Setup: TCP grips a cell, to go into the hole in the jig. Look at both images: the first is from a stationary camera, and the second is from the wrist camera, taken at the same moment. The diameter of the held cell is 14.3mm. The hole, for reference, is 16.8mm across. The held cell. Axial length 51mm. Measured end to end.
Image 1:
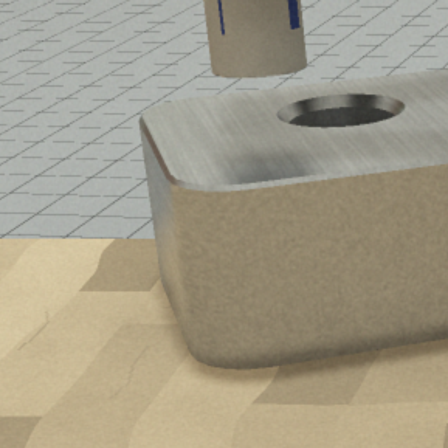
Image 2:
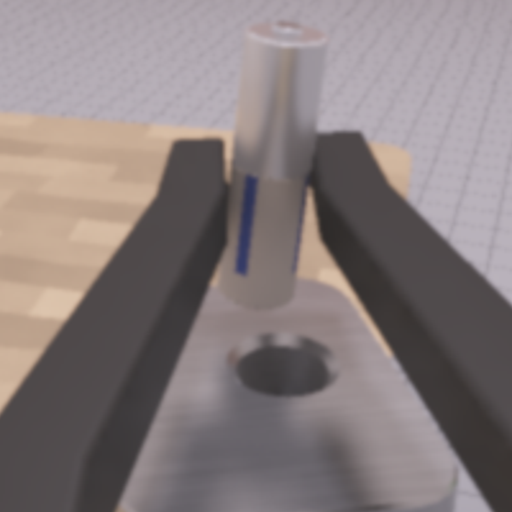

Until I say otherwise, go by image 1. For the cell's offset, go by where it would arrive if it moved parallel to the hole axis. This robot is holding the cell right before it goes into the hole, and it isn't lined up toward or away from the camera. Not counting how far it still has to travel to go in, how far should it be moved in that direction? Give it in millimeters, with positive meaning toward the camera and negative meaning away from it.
-4 mm
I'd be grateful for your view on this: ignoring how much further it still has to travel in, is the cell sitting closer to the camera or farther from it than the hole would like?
closer
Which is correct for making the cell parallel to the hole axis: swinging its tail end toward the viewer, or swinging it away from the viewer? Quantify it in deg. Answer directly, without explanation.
5° toward
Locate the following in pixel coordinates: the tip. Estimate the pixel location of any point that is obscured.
[260, 71]
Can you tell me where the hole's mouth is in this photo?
[341, 110]
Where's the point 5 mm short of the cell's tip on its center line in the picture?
[256, 38]
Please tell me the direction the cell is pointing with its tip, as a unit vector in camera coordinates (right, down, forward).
[0.05, 0.94, 0.33]
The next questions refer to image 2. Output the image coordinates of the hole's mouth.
[282, 363]
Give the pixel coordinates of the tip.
[255, 291]
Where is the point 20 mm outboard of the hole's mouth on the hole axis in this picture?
[286, 264]
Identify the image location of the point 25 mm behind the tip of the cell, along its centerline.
[270, 168]
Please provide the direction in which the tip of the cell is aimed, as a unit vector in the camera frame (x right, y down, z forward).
[-0.06, 0.93, 0.35]
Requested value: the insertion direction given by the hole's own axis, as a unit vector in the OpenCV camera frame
[0.03, 0.94, 0.35]
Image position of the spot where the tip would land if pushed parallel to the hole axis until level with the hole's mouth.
[254, 327]
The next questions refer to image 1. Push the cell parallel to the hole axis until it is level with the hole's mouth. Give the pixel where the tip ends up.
[265, 122]
